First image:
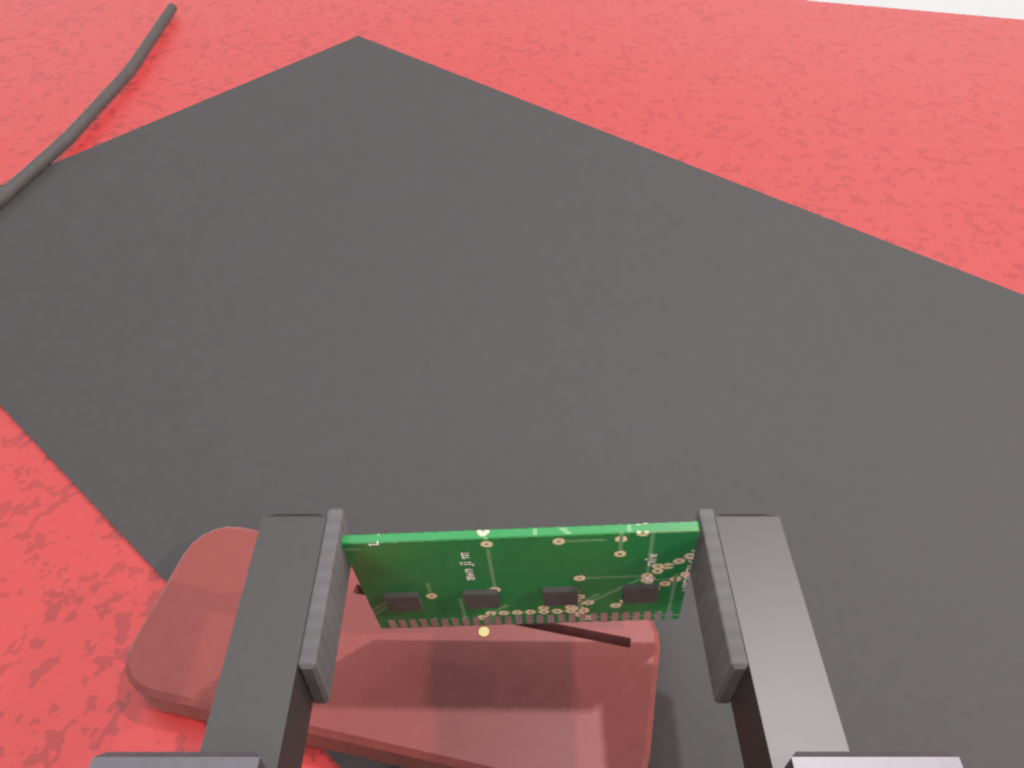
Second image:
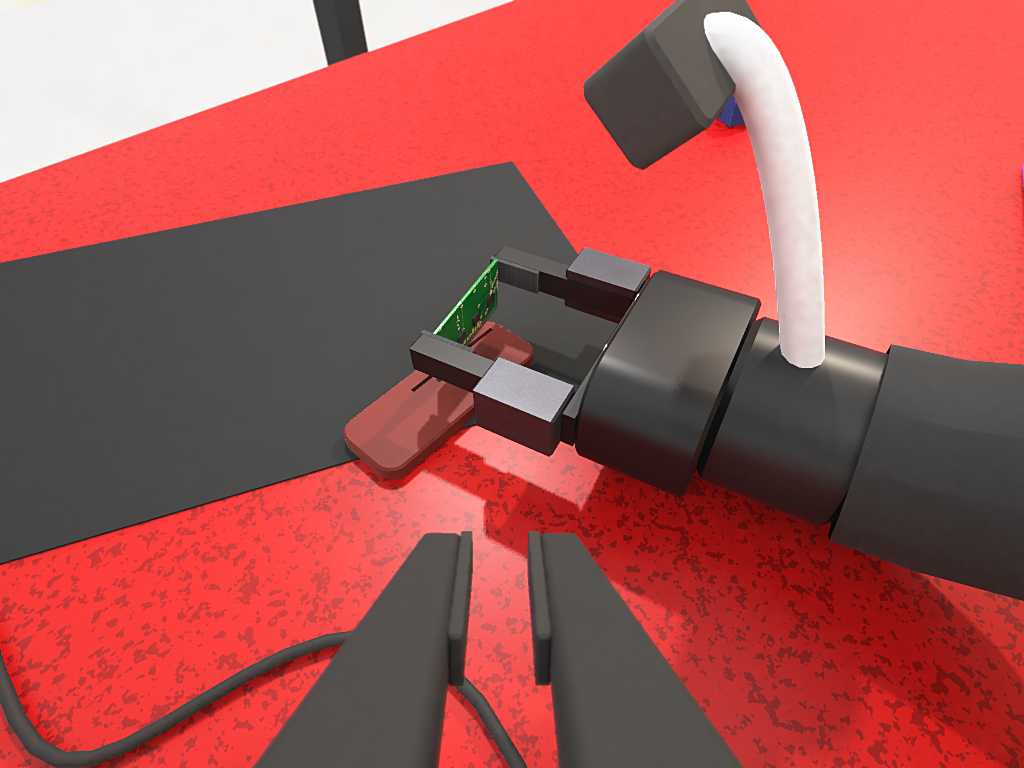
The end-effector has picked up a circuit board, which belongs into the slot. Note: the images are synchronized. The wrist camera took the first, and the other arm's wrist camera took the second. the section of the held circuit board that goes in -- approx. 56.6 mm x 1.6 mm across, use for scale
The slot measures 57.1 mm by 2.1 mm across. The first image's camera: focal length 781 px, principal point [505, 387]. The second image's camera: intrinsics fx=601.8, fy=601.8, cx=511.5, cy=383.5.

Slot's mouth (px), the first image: [488, 614]
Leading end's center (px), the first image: [528, 620]
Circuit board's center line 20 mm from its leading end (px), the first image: [522, 572]
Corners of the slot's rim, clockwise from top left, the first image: [358, 584], [629, 637], [628, 647], [354, 593]
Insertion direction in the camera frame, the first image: [0.01, 0.69, 0.72]
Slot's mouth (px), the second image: [453, 358]
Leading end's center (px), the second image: [468, 342]
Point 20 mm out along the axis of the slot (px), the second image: [450, 330]
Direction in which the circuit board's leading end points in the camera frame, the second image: [-0.02, 0.59, 0.81]
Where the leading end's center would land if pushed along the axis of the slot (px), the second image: [469, 351]
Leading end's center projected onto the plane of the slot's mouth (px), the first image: [528, 636]
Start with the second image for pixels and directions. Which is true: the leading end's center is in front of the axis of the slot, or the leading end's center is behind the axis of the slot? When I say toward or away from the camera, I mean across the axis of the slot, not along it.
Behind
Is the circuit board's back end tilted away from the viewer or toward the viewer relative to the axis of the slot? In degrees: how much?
5 degrees toward
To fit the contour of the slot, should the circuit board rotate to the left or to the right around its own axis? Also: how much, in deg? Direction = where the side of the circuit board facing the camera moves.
12 degrees left
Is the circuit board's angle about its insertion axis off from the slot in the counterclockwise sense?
Yes.
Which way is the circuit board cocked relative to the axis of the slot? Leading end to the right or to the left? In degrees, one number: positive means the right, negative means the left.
-1
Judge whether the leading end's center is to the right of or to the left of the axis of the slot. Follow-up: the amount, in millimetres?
8 mm right
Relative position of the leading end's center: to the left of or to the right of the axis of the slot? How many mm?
8 mm right
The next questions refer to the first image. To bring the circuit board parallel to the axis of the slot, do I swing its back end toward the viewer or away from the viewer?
Away
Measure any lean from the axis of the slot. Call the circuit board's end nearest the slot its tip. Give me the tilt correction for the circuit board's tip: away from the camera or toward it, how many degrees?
Toward the camera, 4°
